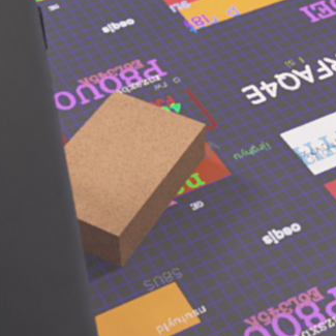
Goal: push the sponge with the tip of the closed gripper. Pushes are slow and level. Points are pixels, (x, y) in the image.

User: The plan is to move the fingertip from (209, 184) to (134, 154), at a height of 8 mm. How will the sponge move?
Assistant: It slides, and turns counterclockwise by about 30° (seen from above).
